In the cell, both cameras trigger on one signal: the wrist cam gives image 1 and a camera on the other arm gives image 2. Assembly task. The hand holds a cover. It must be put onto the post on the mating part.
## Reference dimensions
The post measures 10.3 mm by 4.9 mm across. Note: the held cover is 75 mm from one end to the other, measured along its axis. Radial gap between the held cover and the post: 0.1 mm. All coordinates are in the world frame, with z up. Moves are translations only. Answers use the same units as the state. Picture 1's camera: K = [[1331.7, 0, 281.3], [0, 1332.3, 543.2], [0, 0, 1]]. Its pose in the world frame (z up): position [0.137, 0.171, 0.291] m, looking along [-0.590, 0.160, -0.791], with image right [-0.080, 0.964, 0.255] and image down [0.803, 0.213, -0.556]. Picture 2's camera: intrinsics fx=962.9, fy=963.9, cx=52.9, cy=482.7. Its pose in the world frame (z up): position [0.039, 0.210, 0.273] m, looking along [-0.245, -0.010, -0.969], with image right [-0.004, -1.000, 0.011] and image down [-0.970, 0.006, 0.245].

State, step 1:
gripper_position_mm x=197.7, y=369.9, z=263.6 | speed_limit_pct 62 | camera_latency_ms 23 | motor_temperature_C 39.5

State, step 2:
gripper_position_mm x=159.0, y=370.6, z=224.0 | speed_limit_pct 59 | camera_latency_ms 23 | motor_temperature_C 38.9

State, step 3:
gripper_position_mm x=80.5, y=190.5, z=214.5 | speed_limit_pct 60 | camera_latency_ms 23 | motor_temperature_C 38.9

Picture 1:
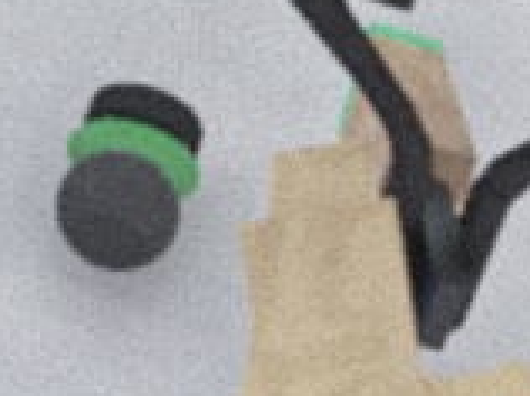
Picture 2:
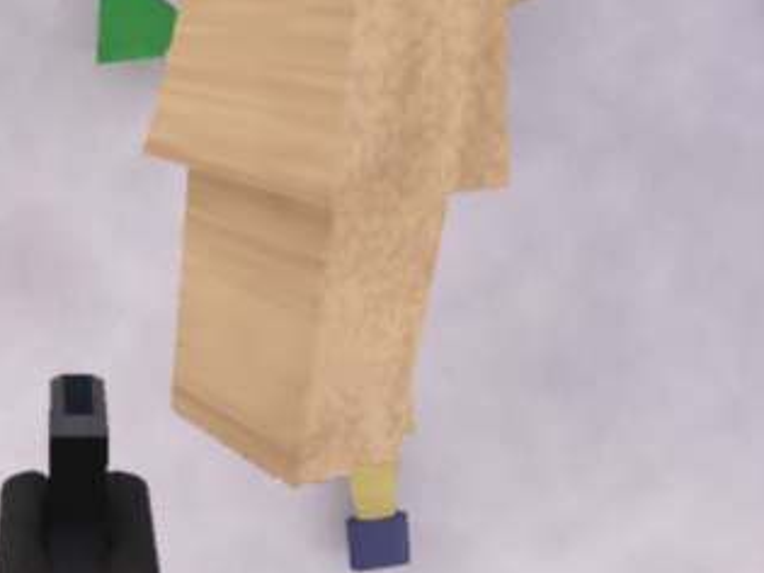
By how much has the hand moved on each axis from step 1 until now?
x=-117.2, y=-179.4, z=-49.1

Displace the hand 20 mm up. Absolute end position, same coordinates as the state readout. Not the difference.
x=80.5, y=190.5, z=234.5

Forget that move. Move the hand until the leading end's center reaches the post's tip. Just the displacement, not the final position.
x=1.9, y=15.1, z=-8.5
